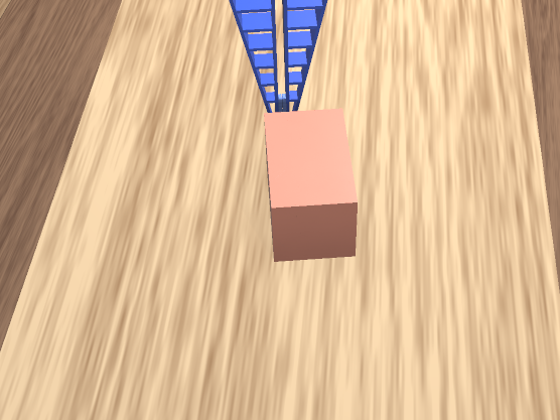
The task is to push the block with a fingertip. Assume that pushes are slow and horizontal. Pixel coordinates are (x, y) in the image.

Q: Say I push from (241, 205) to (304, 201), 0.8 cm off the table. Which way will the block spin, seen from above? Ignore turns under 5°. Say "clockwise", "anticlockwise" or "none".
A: none
